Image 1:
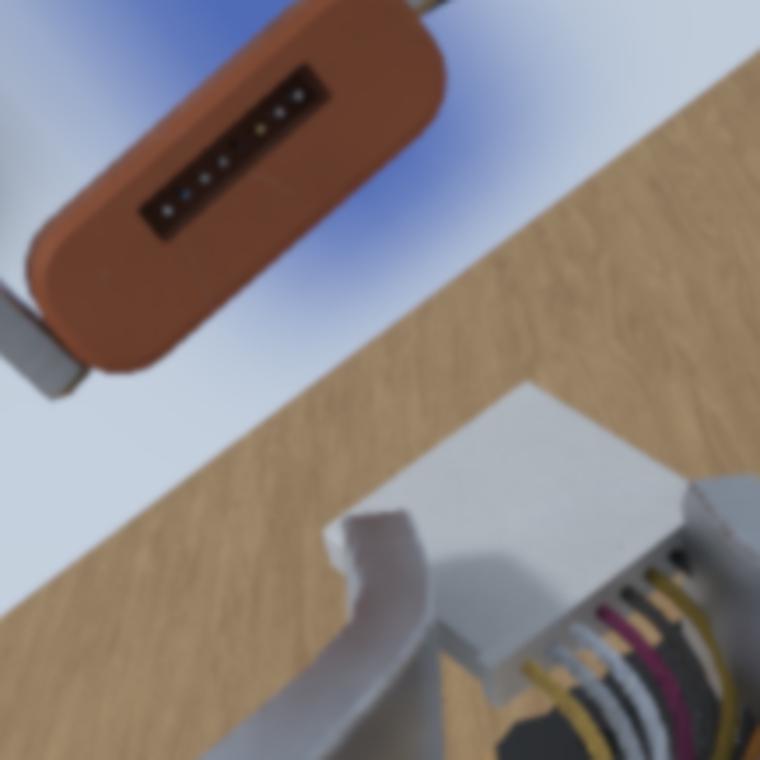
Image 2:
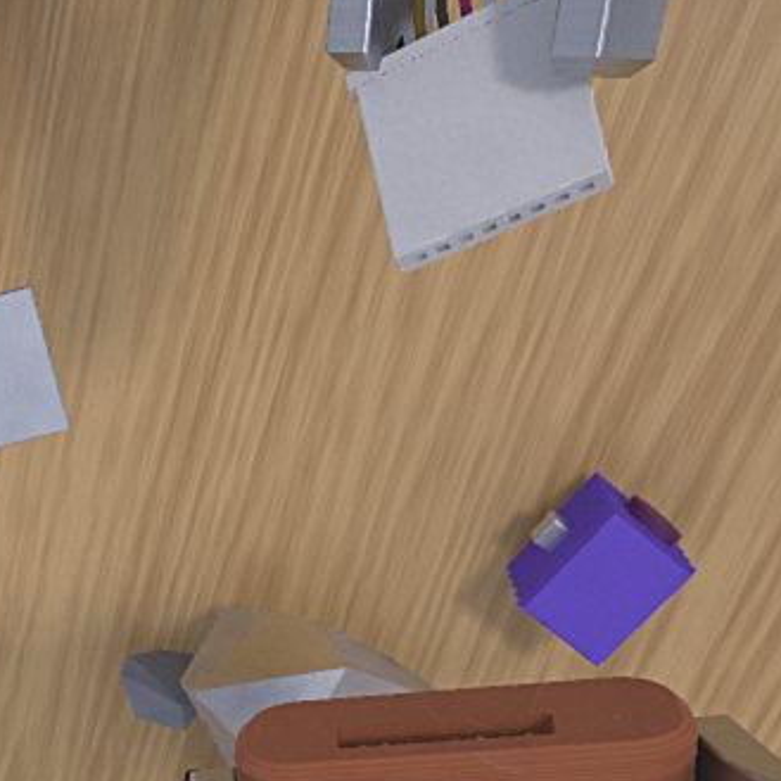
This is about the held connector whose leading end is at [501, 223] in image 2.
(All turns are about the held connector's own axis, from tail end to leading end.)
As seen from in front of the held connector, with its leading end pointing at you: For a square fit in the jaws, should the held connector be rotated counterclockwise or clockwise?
counterclockwise
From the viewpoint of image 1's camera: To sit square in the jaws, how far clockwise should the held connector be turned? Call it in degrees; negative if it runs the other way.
10.9
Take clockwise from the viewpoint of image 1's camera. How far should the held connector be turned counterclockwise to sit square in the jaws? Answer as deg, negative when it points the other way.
-10.9
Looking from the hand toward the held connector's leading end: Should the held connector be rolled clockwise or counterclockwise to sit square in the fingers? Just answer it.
clockwise
